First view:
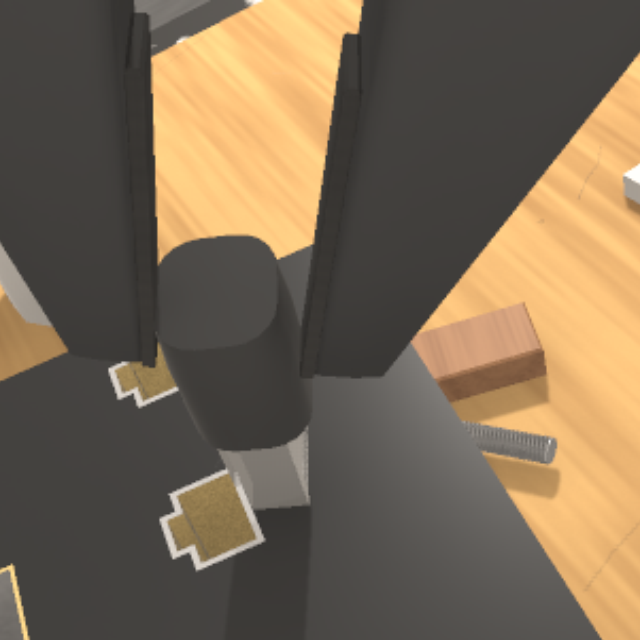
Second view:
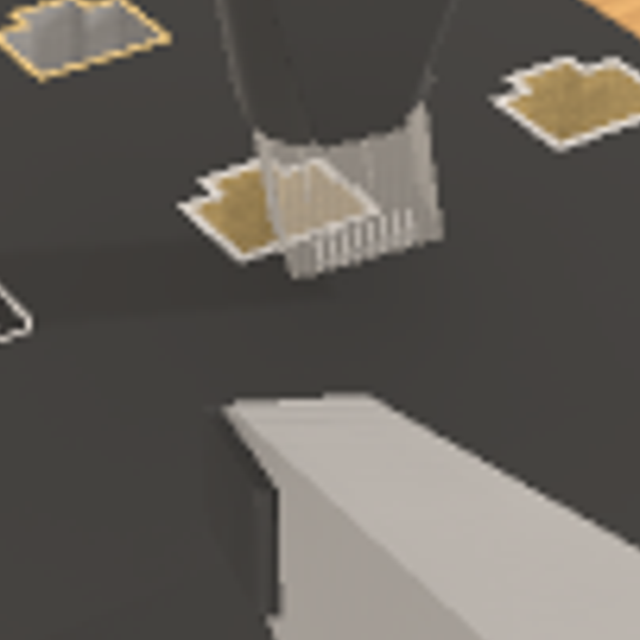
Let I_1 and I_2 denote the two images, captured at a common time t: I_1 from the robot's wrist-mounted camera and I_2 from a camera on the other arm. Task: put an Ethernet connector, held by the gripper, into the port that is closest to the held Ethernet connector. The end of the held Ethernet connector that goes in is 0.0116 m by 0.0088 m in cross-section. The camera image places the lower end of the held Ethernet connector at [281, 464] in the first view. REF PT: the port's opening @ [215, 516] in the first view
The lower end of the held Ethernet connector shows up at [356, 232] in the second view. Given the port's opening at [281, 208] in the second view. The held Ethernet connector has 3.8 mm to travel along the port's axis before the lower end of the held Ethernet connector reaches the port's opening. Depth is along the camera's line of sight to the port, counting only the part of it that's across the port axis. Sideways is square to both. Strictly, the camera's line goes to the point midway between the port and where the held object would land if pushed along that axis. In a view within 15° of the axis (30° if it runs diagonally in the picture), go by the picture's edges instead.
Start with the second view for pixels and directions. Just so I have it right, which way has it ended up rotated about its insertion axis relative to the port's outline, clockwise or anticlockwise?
Clockwise
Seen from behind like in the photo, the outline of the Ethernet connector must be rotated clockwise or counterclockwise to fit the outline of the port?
counterclockwise
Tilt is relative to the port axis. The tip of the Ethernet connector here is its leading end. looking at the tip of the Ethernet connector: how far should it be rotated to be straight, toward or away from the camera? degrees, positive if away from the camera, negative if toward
-10°
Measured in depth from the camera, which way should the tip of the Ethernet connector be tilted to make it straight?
Toward the camera
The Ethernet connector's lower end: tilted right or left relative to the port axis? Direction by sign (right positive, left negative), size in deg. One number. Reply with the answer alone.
11
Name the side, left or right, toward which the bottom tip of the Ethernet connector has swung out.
right
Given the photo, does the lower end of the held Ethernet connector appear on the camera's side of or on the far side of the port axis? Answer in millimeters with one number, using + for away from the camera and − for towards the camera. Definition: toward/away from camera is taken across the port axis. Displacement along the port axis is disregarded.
-7.8
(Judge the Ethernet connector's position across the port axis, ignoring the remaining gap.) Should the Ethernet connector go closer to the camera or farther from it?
Farther
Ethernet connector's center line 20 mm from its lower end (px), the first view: [245, 371]
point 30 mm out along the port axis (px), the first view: [120, 331]
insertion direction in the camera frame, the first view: [0.25, 0.59, 0.77]
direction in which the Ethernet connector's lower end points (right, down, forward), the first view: [0.15, 0.40, 0.90]
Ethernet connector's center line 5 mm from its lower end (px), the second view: [348, 184]
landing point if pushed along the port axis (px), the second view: [352, 273]
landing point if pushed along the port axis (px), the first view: [289, 485]
